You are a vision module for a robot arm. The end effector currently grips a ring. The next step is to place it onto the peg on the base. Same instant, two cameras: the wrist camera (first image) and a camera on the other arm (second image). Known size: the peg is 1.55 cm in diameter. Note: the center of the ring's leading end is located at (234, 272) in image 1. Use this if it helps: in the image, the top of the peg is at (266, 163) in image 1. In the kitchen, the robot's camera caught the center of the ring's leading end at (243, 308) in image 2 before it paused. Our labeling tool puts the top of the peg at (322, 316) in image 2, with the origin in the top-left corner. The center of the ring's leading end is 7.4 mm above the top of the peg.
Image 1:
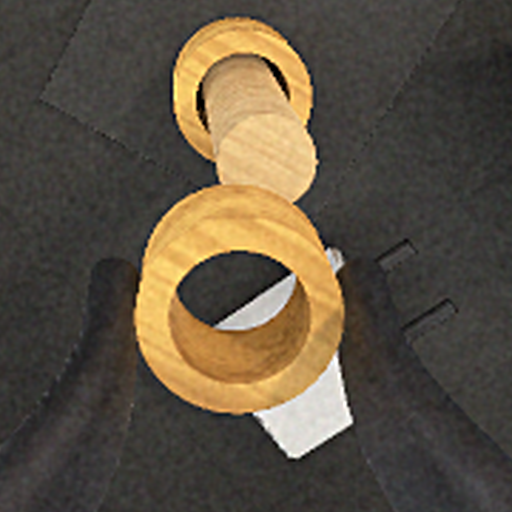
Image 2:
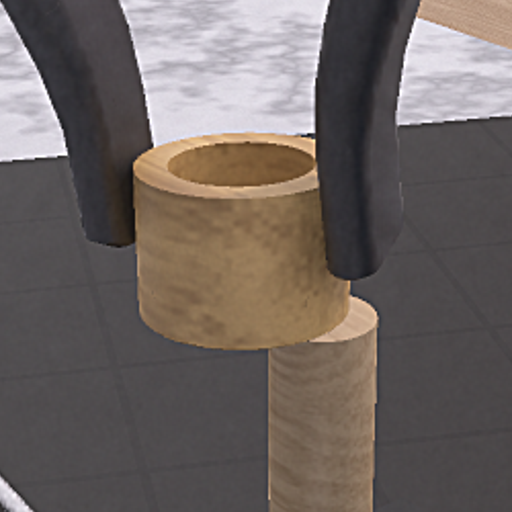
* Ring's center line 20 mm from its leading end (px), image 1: (239, 318)
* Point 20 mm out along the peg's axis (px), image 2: (323, 186)
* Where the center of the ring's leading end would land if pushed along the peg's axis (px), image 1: (231, 255)
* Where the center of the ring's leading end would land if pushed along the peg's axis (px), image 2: (244, 356)
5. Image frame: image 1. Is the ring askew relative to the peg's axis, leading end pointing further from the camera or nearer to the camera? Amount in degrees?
Further, 4°
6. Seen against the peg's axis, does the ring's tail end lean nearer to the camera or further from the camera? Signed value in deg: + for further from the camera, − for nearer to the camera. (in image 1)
-4
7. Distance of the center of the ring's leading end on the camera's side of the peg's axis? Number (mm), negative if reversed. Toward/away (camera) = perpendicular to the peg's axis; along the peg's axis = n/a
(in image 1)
-13.3
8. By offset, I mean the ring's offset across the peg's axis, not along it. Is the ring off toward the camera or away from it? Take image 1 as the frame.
away
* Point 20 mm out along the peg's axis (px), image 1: (281, 201)
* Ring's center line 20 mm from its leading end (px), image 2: (241, 165)
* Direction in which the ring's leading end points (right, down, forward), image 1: [0.00, -0.32, 0.95]
